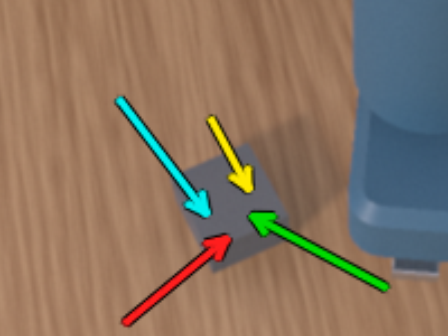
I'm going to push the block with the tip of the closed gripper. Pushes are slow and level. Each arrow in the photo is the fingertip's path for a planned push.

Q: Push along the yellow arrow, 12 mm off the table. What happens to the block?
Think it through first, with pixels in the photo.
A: The push goes from (211, 119) to (248, 188).
In the photo, it goes mostly down.
The center of mass is at (230, 207).
The push's line passes right of the center of mass.
Pushing down, right of the center of mass, turns it clockwise.
Answer: It slides, and turns clockwise by about 35° (seen from above).
